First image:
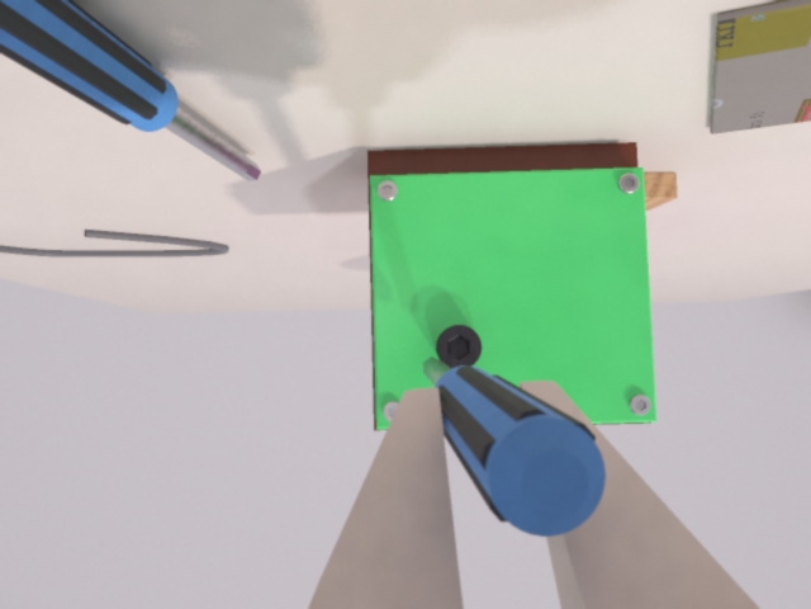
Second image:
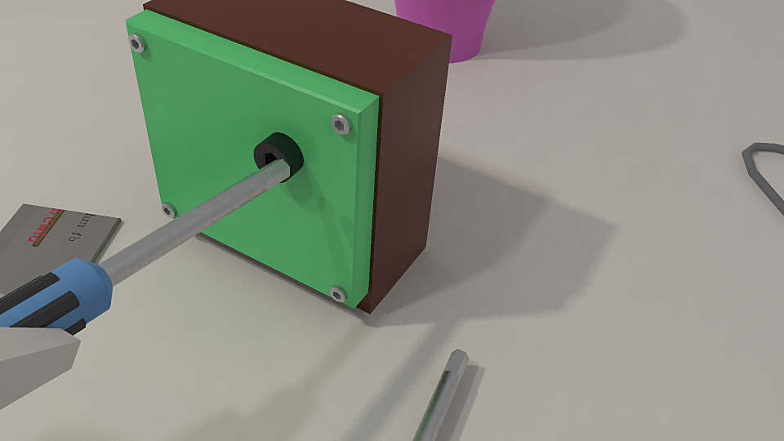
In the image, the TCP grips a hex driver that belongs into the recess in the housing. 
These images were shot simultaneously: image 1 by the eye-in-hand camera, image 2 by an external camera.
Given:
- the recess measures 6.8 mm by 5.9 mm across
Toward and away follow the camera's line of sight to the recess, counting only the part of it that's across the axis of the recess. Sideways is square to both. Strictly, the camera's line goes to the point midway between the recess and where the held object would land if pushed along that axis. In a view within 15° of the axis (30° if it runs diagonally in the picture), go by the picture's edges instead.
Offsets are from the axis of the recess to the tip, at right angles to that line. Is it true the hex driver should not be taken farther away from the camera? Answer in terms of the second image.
No

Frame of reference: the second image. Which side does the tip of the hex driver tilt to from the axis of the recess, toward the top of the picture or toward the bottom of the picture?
Down
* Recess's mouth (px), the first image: (459, 347)
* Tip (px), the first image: (431, 367)
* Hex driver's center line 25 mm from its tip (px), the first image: (442, 376)
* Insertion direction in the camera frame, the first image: [0.01, 0.07, 1.00]
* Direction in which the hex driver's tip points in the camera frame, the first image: [-0.07, -0.01, 1.00]
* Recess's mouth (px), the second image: (271, 163)
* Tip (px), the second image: (283, 167)
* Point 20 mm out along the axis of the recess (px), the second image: (227, 199)
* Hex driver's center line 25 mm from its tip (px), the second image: (219, 206)
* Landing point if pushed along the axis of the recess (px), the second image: (294, 158)
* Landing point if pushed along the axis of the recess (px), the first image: (431, 366)
